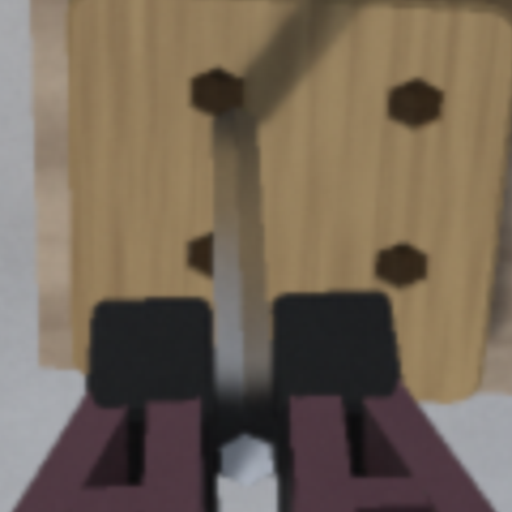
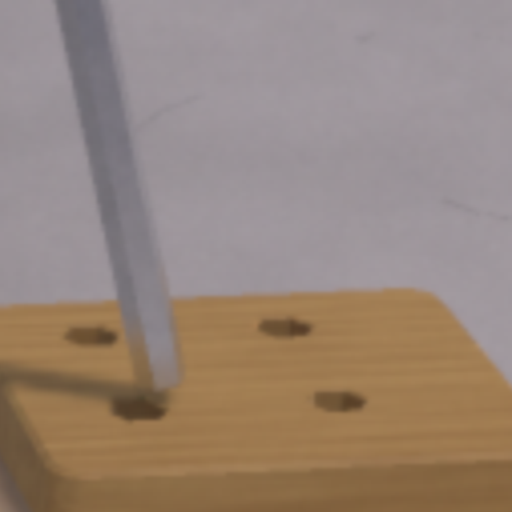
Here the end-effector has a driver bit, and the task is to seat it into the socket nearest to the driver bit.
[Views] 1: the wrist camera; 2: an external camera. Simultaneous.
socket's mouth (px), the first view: (218, 94)
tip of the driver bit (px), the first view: (235, 130)
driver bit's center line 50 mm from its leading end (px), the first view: (246, 442)
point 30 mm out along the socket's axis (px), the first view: (192, 342)
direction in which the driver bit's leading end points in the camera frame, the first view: [-0.01, -0.44, 0.90]
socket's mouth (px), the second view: (136, 408)
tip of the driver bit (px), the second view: (162, 383)
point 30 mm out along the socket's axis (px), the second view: (157, 54)
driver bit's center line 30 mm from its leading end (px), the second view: (89, 35)
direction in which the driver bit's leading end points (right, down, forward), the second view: [0.23, 0.91, 0.34]
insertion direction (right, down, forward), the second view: [-0.01, 0.93, 0.38]
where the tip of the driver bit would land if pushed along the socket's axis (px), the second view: (161, 400)
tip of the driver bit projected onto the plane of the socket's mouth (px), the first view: (236, 119)

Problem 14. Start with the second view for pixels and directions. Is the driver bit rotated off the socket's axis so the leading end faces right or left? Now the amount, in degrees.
right, 14.0 deg

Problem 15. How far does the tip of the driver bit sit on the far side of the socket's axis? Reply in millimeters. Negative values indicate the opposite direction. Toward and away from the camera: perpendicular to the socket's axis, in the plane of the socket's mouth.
2.1

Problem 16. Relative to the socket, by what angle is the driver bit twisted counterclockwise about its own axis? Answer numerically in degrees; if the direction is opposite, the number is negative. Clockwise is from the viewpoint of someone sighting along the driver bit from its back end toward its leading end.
3.7

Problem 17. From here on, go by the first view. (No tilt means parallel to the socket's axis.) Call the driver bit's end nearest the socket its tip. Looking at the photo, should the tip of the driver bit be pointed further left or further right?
It should be pointed further right.
